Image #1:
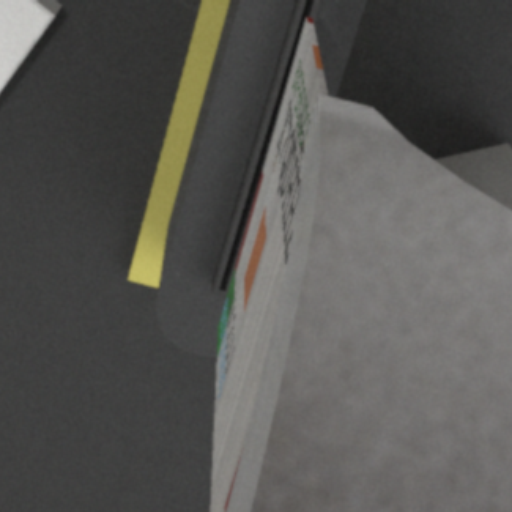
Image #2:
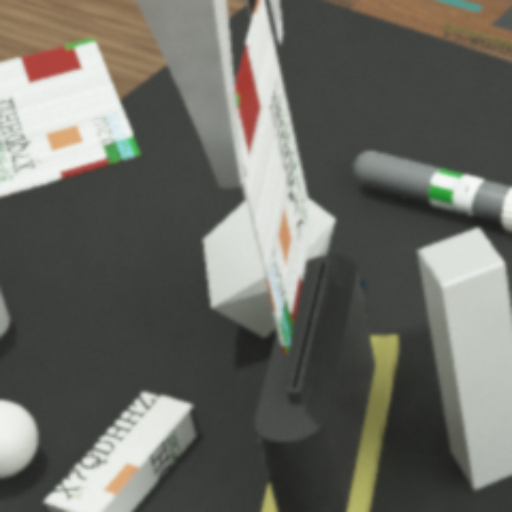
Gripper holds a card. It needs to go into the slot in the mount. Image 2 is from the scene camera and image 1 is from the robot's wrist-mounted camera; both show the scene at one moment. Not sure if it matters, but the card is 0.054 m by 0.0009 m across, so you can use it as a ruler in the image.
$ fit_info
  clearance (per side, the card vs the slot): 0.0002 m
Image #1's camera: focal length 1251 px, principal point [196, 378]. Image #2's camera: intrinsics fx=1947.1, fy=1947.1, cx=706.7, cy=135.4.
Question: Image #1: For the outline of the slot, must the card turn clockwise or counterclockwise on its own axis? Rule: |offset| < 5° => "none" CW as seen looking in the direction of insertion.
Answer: none
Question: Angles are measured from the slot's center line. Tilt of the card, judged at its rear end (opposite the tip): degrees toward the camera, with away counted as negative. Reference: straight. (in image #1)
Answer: -2.3°
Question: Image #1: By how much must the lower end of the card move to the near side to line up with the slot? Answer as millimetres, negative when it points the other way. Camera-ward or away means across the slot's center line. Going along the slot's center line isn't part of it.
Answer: +1
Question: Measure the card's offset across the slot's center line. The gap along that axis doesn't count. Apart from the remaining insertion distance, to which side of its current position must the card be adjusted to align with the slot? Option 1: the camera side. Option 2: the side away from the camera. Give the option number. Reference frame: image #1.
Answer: 1
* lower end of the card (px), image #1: [262, 181]
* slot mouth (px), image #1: [264, 149]
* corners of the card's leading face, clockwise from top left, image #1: [304, 25], [309, 27], [225, 320], [220, 318]
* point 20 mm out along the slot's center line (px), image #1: [267, 185]
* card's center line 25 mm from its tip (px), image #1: [264, 241]
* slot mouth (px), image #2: [309, 322]
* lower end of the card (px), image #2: [299, 287]
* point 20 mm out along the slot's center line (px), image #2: [298, 272]
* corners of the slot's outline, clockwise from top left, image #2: [321, 264], [325, 264], [296, 385], [292, 385]
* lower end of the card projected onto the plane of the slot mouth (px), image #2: [307, 325]
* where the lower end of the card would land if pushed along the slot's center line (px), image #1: [260, 155]
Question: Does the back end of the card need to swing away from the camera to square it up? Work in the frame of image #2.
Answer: Yes
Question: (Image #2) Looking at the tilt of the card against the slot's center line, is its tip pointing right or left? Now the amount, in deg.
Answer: 0.4° right
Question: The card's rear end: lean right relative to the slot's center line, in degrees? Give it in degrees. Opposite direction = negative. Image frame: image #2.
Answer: -0.4
